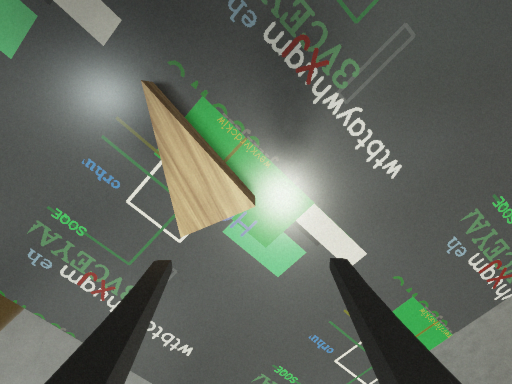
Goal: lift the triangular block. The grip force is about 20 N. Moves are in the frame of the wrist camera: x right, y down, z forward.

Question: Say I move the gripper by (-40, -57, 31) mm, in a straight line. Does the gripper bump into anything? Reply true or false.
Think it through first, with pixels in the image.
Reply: Path of the gripper's tip: (251, 263) to (178, 142)
Height above the table: 80 mm to 31 mm
Nothing is in the way.
Answer: false
